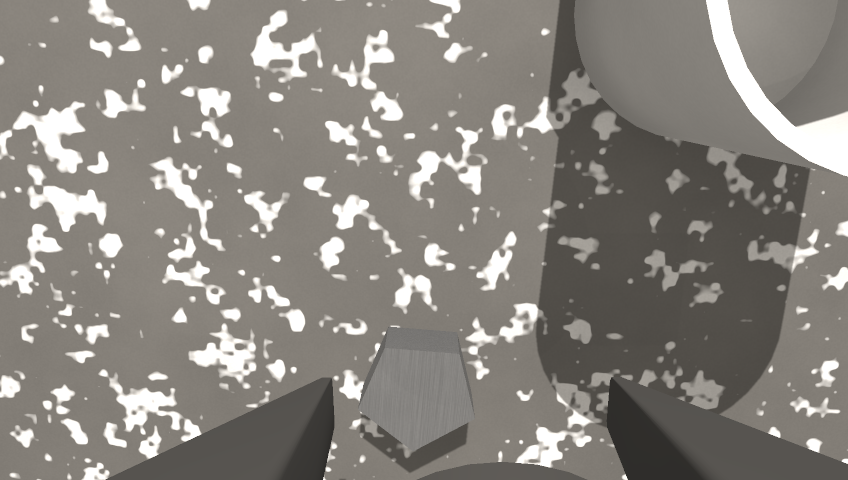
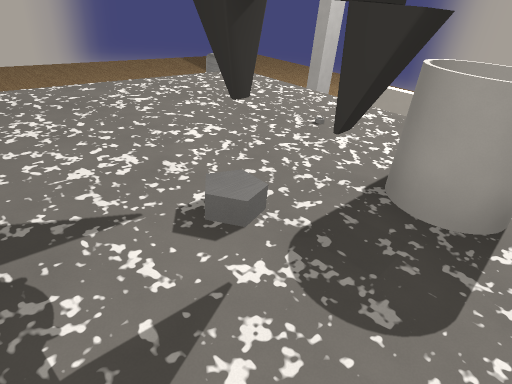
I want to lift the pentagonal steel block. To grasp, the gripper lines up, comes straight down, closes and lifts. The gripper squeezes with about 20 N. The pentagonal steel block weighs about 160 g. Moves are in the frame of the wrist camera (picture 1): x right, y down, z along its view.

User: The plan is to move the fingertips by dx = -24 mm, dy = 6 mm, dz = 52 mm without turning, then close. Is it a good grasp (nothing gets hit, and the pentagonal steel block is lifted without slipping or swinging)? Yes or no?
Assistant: Yes
